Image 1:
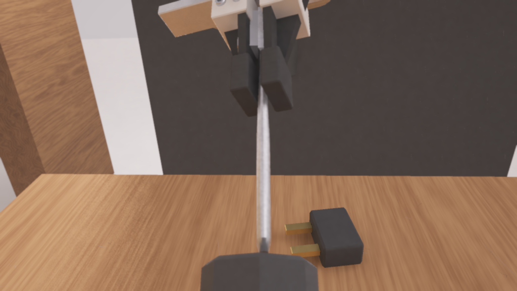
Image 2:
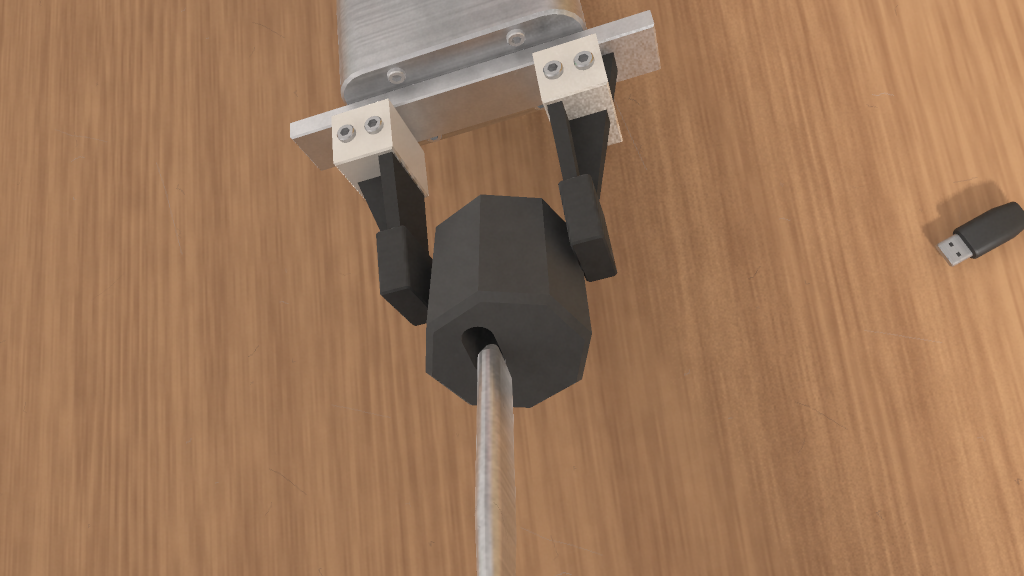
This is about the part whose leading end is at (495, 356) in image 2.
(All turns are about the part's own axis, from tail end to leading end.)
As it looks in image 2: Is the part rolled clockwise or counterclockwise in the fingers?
counterclockwise
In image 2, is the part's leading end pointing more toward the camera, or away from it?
away
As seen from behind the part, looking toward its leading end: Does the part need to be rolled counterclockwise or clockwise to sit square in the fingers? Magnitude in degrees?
19° clockwise
